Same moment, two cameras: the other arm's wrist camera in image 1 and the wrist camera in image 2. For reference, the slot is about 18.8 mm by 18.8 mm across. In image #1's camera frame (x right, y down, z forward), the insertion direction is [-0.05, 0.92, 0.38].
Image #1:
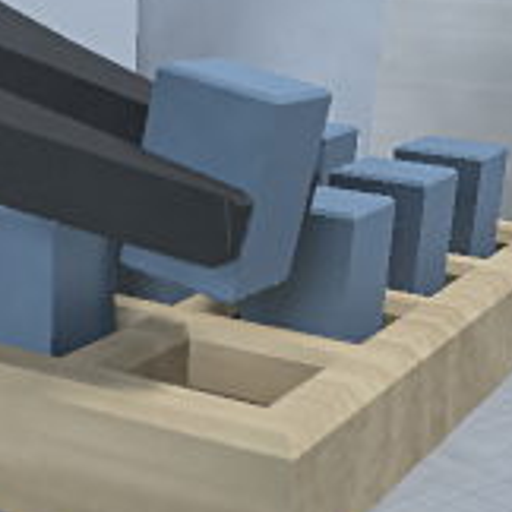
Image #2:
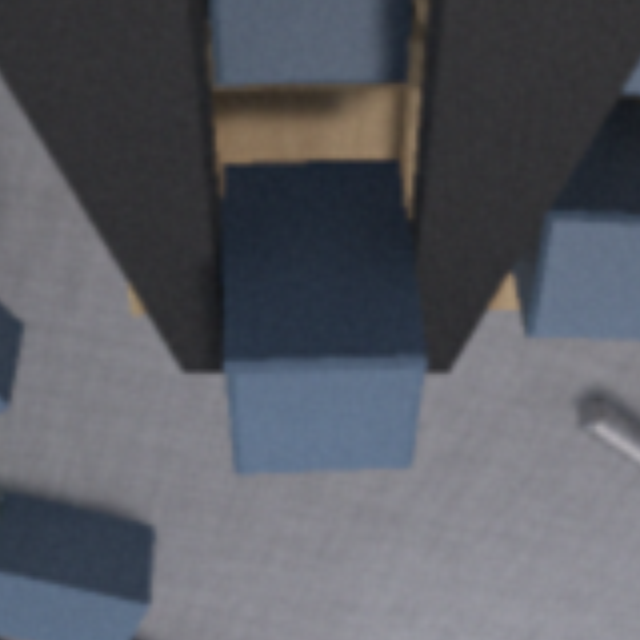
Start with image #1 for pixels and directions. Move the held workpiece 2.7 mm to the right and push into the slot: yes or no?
No. Swing the held workpiece's tail end 9° to the left and 3° further from the camera, pivoting on its leading end. Then make that move, and slide it straight in.
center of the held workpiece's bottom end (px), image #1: (204,274)
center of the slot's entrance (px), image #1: (222,359)
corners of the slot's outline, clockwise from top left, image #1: (111,364), (190,325), (328,355), (259,400)
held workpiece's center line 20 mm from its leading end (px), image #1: (242,102)
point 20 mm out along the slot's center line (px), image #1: (234,189)
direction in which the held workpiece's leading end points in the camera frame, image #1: [-0.20, 0.89, 0.42]
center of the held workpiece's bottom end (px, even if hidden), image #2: (310,215)
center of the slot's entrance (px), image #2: (308,182)
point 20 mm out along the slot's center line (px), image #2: (313,316)
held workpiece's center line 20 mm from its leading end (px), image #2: (322,394)
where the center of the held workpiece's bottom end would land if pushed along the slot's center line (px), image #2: (308,155)
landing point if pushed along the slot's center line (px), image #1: (199,354)
